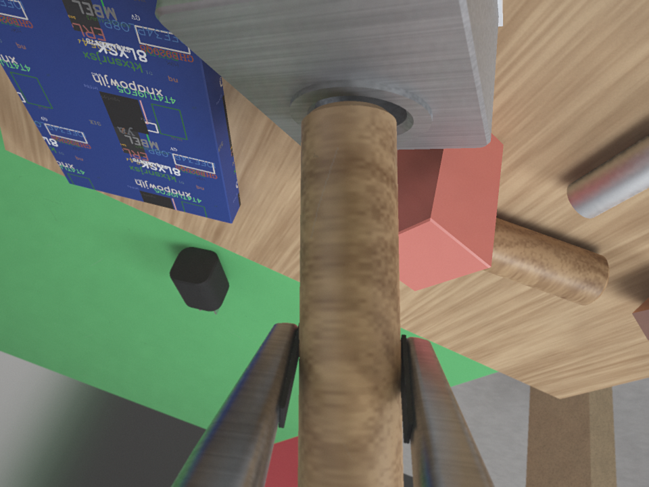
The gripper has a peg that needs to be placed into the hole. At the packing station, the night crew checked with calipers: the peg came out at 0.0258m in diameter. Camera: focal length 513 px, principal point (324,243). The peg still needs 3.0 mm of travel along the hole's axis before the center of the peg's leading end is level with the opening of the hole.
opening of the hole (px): (359,119)
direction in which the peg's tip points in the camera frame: [0.00, -0.99, 0.15]
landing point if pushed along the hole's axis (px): (349,107)
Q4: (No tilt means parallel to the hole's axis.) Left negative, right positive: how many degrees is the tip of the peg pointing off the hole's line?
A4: -6.2°
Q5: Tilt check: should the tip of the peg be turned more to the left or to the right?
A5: right
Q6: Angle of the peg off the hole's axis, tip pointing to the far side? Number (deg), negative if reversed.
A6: -0.2
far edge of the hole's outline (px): (357,136)
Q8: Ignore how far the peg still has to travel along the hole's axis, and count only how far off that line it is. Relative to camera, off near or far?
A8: Near
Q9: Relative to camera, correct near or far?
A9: Far
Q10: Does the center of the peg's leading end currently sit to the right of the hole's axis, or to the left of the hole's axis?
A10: left
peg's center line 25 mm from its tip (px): (349,207)
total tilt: 6.2°
